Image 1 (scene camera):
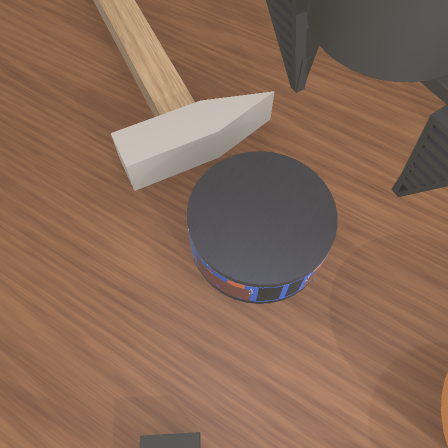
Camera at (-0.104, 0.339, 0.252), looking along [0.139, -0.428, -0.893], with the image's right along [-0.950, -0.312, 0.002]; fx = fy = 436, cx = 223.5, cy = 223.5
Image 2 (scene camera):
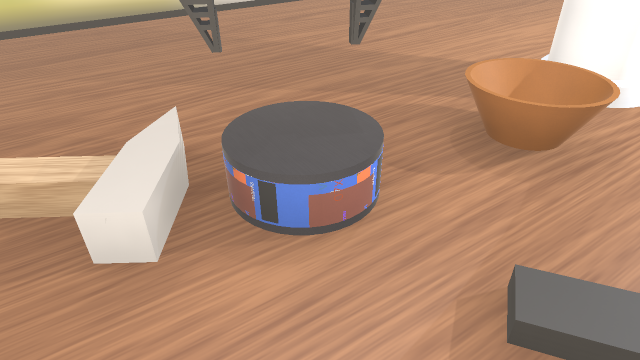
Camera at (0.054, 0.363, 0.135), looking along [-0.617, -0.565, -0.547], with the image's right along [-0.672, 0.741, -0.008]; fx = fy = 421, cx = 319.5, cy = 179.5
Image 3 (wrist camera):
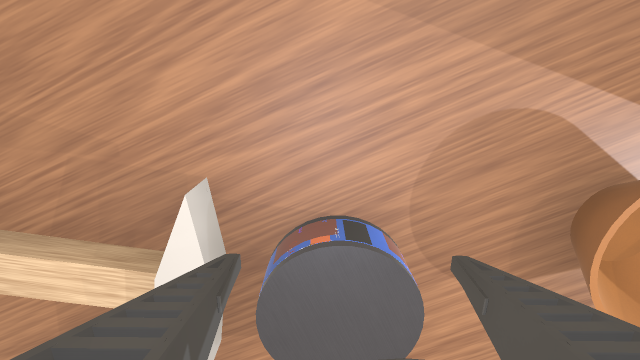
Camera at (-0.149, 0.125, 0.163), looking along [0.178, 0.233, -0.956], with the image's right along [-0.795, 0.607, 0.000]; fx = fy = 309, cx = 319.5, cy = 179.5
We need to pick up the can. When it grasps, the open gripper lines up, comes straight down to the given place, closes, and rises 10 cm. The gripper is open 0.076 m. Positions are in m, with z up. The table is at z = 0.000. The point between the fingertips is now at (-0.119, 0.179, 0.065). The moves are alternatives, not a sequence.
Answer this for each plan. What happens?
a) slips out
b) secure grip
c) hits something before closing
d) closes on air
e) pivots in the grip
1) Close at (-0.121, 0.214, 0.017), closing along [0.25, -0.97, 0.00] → a
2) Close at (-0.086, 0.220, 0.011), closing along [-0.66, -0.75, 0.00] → c
